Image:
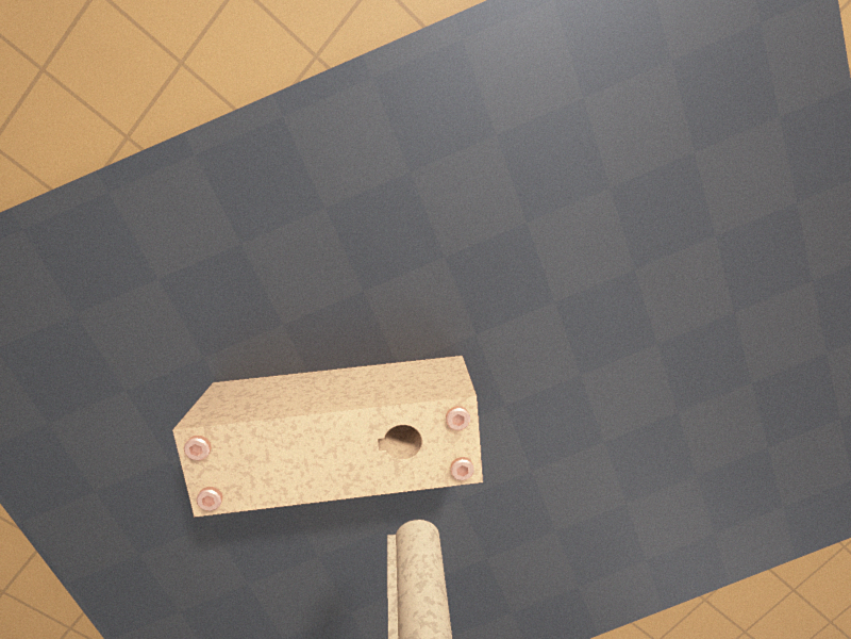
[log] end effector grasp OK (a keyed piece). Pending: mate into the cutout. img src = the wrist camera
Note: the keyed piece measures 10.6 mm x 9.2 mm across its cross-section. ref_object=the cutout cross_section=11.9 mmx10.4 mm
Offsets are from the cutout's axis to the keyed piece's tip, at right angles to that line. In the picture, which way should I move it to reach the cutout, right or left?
left
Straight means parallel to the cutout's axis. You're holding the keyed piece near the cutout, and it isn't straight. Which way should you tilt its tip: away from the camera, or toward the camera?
away
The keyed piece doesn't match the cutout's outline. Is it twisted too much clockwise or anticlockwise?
clockwise
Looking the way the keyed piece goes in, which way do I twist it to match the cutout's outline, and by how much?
Counterclockwise, 4°
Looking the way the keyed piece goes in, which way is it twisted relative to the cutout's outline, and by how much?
Clockwise, 4°
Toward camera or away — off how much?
1.8 mm away from the camera.
